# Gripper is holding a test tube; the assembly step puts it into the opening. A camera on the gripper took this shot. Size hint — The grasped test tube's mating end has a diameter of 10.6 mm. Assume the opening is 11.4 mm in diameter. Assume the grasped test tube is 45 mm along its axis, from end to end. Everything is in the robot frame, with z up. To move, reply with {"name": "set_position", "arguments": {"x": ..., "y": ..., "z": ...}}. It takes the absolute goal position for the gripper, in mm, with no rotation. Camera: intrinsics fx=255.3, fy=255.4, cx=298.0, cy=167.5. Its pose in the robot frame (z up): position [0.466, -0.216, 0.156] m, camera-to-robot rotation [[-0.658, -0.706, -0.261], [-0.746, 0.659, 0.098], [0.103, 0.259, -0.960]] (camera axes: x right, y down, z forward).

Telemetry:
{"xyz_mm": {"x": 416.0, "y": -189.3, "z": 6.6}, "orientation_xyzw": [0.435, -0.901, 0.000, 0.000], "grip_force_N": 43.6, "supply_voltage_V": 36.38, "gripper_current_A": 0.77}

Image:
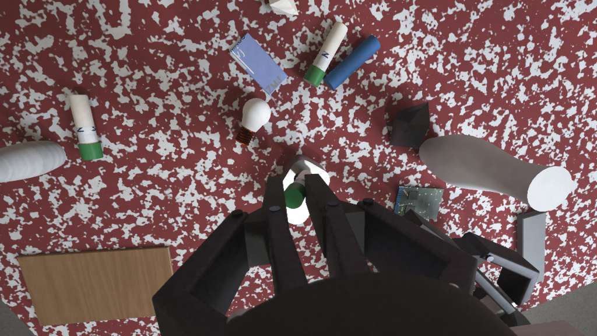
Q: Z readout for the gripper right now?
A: 6.6 mm
